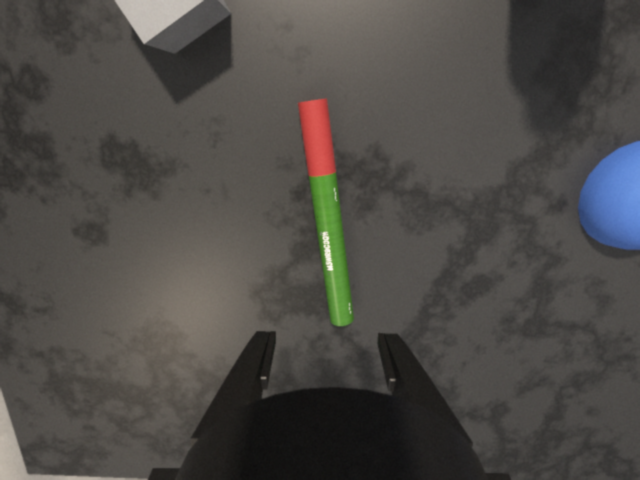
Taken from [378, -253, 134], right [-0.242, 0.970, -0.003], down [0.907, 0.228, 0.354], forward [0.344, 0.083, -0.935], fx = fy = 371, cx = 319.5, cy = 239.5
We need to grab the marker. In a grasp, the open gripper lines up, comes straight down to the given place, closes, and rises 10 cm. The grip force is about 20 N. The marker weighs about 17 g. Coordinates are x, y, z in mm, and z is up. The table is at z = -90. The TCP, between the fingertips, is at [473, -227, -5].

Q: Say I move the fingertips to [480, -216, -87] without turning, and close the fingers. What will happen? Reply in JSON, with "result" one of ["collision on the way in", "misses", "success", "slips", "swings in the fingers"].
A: {"result": "success"}

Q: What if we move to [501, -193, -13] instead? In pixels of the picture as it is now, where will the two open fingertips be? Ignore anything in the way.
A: [332, 387] and [422, 388]

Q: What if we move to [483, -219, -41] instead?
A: [294, 314] and [376, 316]
